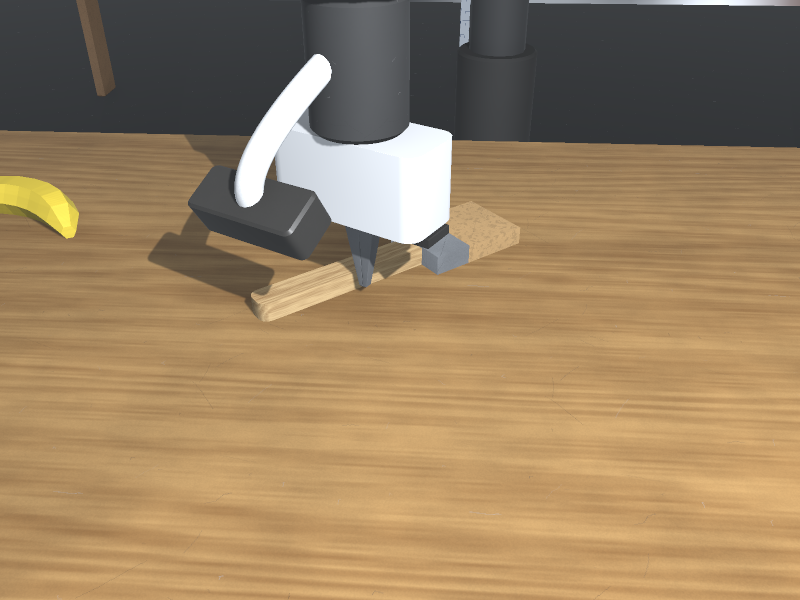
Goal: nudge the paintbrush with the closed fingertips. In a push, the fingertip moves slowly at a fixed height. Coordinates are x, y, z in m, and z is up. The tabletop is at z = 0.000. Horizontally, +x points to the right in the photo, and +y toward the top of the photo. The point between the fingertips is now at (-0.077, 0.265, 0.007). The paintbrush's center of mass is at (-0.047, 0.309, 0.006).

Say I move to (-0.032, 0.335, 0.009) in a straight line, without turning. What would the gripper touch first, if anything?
The paintbrush
